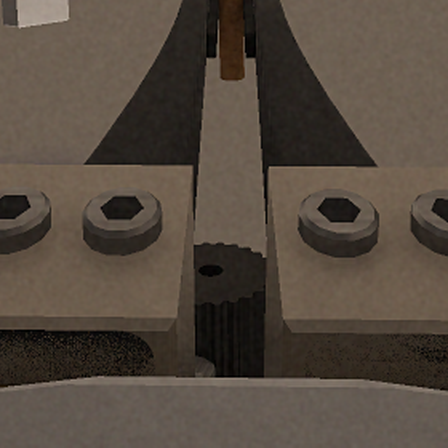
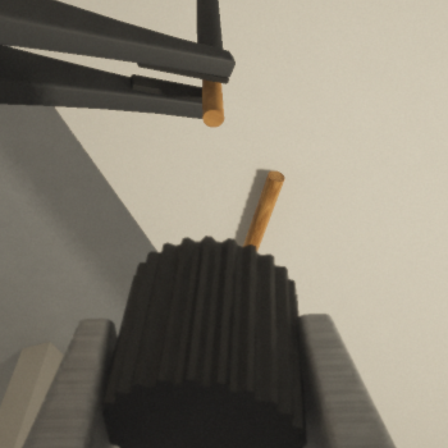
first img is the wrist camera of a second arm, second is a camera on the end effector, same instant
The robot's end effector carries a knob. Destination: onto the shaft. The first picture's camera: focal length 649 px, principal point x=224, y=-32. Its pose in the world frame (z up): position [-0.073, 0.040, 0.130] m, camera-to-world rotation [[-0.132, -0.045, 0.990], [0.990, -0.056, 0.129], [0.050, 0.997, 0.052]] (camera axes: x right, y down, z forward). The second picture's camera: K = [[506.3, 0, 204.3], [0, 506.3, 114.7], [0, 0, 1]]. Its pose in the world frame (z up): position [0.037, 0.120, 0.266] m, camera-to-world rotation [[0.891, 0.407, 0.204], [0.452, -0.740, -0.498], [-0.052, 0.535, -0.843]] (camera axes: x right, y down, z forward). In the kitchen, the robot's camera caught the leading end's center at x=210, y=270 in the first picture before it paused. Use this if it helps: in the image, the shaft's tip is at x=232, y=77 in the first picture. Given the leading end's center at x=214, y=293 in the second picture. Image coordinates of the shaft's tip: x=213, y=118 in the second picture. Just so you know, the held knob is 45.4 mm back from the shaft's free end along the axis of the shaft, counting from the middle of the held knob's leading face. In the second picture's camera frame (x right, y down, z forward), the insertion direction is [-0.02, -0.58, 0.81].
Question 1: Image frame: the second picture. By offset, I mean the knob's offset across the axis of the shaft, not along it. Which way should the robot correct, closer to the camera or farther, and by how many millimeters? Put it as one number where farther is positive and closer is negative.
-6 mm
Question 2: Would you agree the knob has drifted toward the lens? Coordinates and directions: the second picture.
No
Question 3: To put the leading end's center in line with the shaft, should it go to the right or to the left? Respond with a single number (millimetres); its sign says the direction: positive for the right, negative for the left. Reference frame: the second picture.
+1
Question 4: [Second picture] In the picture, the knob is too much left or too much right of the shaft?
Too much left
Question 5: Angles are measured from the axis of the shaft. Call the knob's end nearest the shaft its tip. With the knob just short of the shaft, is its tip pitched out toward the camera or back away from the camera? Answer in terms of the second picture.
Back away from the camera
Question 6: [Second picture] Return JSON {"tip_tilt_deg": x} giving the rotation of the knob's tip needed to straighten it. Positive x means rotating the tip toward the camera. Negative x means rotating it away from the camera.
{"tip_tilt_deg": 2}
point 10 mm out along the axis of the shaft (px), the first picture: x=233, y=121
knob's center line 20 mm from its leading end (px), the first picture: x=211, y=357
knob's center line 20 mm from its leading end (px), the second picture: x=202, y=409
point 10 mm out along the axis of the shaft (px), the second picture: x=214, y=144
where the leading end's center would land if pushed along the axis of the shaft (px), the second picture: x=208, y=136
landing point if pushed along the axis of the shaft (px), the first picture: x=206, y=76
